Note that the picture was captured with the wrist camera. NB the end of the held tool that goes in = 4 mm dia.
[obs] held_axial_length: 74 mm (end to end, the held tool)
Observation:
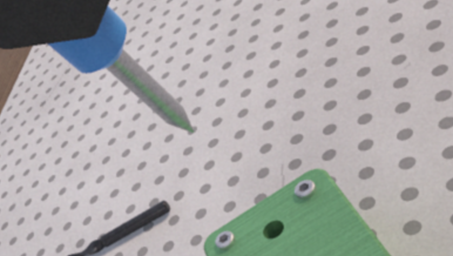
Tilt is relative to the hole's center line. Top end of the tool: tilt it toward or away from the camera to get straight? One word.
away

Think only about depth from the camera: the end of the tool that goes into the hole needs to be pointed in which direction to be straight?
Toward the camera

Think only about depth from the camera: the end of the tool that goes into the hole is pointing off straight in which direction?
Away from the camera
